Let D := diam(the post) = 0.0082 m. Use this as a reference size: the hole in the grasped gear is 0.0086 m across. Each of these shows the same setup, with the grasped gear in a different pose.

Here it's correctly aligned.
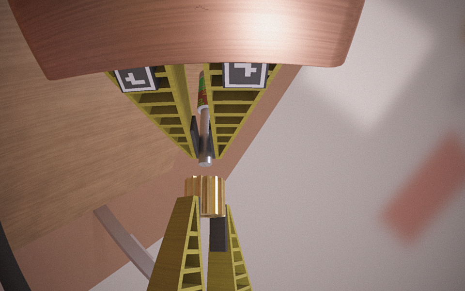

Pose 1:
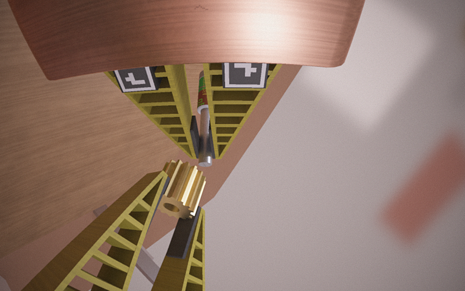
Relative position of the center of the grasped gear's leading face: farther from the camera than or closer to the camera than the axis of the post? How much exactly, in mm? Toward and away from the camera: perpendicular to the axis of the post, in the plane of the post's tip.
Closer, 13.2 mm

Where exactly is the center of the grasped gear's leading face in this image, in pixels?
(184, 174)

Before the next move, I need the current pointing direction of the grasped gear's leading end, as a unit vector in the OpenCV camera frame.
[0.20, -0.70, 0.68]

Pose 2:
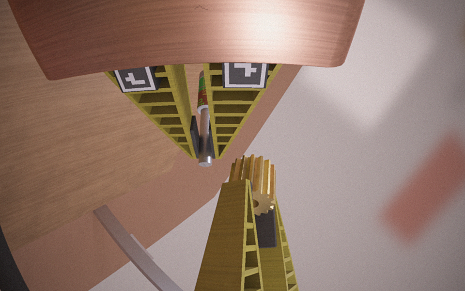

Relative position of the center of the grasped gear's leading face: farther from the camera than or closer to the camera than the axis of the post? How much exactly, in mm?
Closer, 16.1 mm

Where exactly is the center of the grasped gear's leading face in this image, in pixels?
(253, 170)

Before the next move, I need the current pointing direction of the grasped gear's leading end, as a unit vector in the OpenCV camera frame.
[0.14, -0.68, 0.72]

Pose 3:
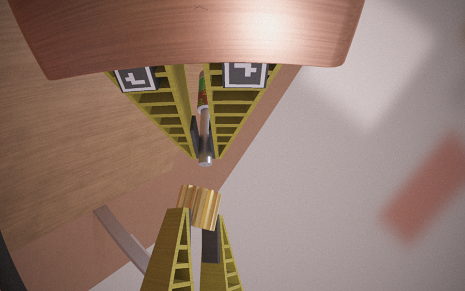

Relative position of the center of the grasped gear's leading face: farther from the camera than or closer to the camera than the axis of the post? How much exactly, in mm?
Closer, 3.0 mm

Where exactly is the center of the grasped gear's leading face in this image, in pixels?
(201, 190)

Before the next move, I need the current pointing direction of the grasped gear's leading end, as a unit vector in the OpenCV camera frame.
[0.19, -0.90, 0.40]

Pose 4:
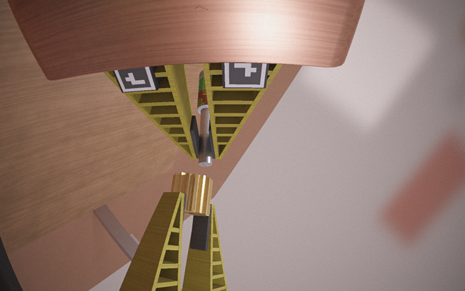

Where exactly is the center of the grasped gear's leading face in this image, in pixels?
(192, 178)

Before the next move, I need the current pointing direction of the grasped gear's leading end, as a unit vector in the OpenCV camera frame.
[0.07, -0.91, 0.41]

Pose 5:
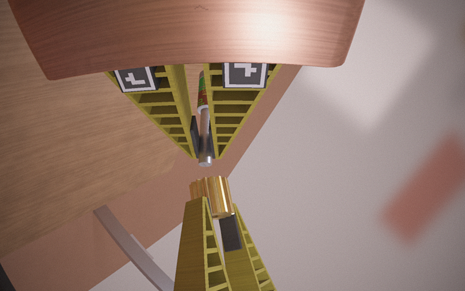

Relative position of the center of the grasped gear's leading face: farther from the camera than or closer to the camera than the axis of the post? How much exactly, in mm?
Farther, 2.9 mm

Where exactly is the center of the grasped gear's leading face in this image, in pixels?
(208, 183)

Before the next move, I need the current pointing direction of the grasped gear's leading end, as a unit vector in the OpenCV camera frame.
[-0.20, -0.86, 0.46]

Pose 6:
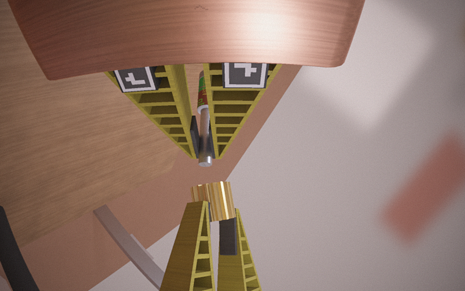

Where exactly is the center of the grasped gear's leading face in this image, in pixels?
(210, 185)

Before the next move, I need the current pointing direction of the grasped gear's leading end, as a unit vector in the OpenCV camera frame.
[-0.17, -0.95, 0.26]

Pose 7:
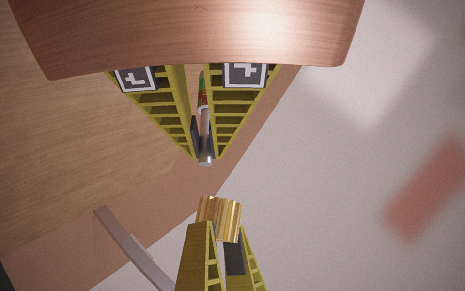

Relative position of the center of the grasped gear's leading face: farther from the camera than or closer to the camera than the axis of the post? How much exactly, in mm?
Closer, 6.4 mm

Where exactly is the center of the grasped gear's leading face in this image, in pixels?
(221, 202)

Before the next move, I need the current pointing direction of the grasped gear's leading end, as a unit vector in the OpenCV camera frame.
[0.15, -0.88, 0.45]
